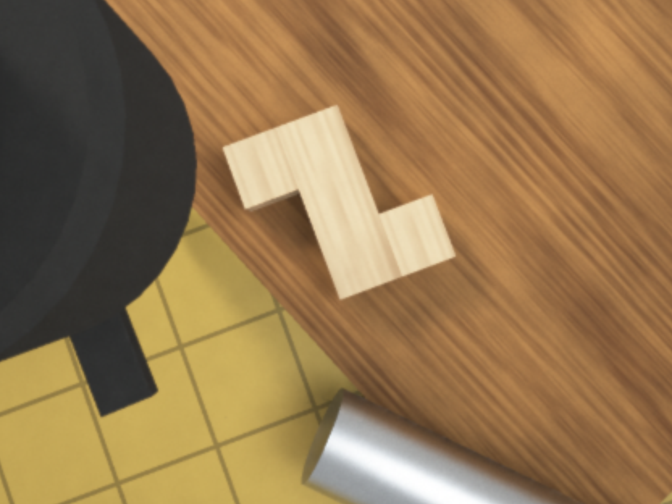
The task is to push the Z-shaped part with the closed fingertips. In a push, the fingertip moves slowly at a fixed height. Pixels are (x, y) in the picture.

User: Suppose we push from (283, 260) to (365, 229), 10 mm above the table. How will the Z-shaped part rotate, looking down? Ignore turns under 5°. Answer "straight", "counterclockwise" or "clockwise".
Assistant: counterclockwise
